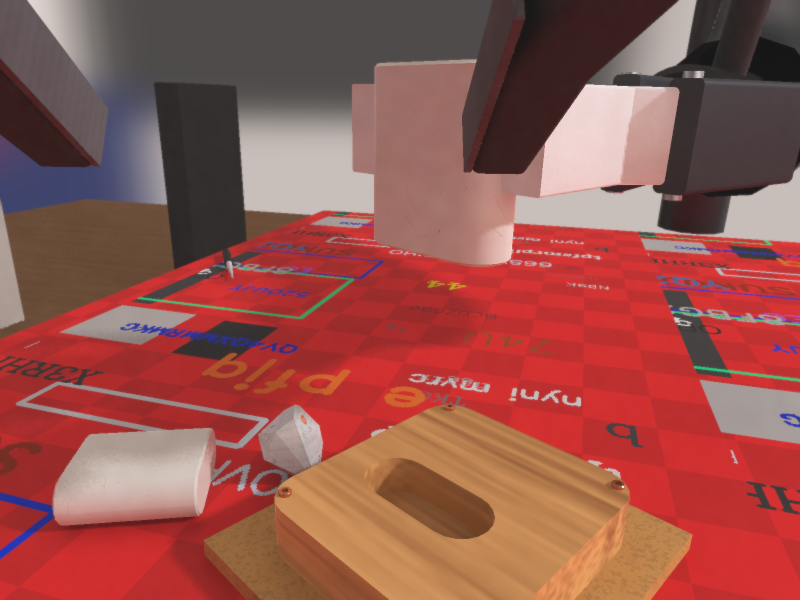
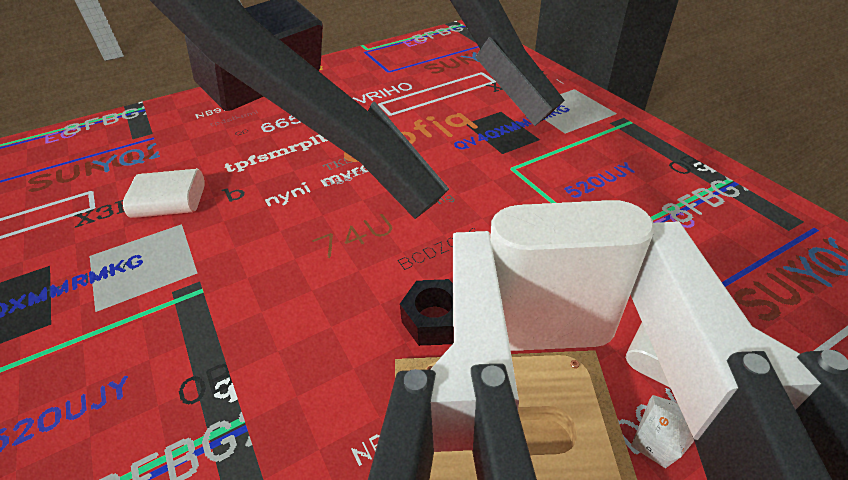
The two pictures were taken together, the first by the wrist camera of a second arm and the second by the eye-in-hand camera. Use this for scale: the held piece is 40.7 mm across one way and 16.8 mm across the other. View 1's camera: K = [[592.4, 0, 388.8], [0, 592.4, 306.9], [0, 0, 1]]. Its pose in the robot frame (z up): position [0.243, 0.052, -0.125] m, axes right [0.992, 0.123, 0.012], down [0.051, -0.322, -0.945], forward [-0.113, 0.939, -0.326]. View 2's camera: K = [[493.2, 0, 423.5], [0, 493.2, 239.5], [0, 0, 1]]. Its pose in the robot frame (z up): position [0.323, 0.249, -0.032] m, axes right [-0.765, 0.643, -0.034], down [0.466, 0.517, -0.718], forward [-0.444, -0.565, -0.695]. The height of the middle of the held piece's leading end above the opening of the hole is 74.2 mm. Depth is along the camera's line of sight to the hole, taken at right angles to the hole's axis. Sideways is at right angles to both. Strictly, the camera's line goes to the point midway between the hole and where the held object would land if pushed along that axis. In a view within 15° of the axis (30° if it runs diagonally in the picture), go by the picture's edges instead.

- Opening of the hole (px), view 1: x=426, y=494
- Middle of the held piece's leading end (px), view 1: x=438, y=249
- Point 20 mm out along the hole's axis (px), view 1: x=428, y=435
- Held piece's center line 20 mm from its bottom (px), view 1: x=441, y=170
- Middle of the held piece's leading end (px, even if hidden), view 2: x=548, y=327
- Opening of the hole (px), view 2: x=523, y=430
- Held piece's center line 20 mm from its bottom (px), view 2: x=558, y=285
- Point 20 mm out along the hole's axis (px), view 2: x=528, y=407
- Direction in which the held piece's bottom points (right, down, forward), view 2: [0.04, 0.72, 0.69]
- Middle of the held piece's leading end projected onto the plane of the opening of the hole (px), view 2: x=523, y=432
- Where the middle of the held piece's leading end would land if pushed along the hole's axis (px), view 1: x=428, y=493
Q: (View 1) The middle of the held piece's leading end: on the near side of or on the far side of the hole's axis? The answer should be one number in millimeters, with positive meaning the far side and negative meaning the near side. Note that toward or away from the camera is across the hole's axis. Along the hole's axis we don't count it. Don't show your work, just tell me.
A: 1
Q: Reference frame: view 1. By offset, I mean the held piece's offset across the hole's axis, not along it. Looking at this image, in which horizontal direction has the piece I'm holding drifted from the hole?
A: To the right.
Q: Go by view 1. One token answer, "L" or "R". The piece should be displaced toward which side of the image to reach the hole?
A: L
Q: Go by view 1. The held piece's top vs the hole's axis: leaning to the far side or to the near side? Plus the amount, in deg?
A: 1° to the near side
